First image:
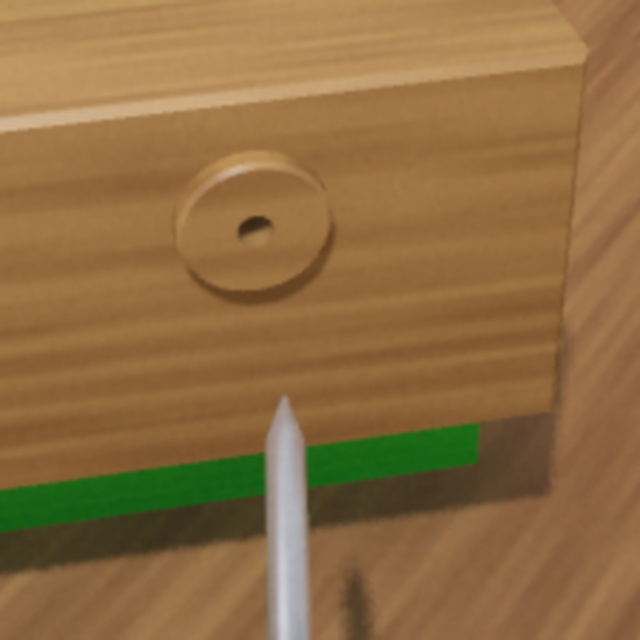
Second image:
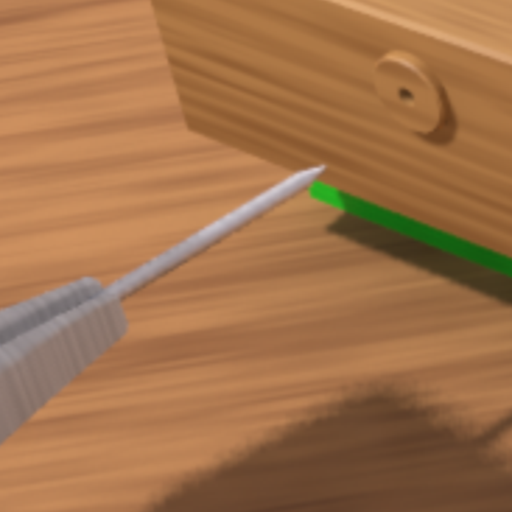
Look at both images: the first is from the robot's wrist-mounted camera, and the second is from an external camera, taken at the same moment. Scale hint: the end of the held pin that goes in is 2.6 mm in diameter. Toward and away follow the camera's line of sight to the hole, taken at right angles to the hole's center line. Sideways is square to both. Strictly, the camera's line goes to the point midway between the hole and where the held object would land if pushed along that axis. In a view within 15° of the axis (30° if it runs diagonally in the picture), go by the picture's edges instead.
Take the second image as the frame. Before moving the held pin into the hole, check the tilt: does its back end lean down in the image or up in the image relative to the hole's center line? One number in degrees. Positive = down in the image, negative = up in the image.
-8
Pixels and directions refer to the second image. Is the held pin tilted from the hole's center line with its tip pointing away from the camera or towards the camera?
towards
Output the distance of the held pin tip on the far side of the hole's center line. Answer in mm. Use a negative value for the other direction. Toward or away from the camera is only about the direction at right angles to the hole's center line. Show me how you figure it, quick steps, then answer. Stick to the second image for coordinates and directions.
The second image: tip at (326, 166), hole at (406, 96)
The first image: tip at (284, 398), hole at (255, 231)
Let g be the gap along the axis, d the offset away from the second image's camera, and s the offset downward in the second image
s ≈ 0.5 mm
In the second image it looks 14.3 mm out along the axis: 0.84 g + 0.55 d = 14.3
In the first image it looks -1.7 mm across the axis (right is positive): -0.87 d + 0.49 s = -1.7
Solving: g = 15.6 mm, d = 2.2 mm
Final answer: 2.2
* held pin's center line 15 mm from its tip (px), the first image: (289, 586)
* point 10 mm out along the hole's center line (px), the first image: (284, 319)
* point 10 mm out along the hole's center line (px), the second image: (358, 135)
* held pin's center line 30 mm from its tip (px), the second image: (138, 279)
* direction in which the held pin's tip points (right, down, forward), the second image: [0.71, -0.49, 0.51]
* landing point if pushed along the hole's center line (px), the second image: (401, 105)
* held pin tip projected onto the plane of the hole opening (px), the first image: (239, 252)
